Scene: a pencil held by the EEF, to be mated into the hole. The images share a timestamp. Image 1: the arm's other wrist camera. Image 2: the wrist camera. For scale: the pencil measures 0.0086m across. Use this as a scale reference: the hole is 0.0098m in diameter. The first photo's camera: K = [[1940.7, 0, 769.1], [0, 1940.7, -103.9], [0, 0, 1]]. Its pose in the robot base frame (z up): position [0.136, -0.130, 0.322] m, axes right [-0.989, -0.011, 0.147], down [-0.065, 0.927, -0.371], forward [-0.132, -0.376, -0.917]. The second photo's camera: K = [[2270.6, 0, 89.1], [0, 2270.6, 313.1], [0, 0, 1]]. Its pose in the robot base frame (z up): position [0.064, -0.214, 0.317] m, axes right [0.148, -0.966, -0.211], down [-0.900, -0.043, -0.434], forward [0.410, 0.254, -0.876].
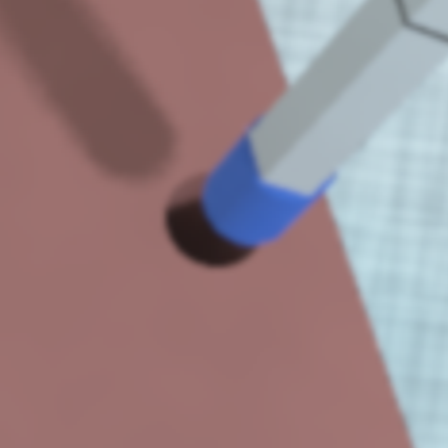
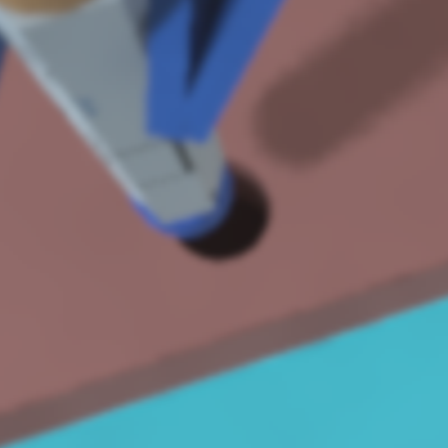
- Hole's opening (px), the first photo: (215, 219)
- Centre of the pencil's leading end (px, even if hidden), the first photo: (246, 203)
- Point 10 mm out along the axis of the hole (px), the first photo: (246, 182)
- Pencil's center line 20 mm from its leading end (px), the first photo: (324, 119)
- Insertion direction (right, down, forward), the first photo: [-0.49, 0.46, 0.74]
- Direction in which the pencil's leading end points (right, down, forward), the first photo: [-0.52, 0.46, 0.72]
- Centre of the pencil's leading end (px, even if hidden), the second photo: (183, 189)
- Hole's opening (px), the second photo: (219, 209)
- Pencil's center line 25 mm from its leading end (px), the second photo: (167, 159)
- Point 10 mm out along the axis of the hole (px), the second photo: (214, 196)
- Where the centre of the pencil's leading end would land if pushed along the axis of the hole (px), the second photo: (190, 205)
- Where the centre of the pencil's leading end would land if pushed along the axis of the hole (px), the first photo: (210, 245)

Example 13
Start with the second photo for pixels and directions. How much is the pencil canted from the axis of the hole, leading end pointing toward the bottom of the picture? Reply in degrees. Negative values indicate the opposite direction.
-2

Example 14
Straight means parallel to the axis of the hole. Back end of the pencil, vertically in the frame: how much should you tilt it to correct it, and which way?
2°, up

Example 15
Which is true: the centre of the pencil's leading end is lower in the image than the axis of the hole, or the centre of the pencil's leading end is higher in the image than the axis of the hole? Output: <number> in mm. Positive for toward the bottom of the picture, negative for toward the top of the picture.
-0.4
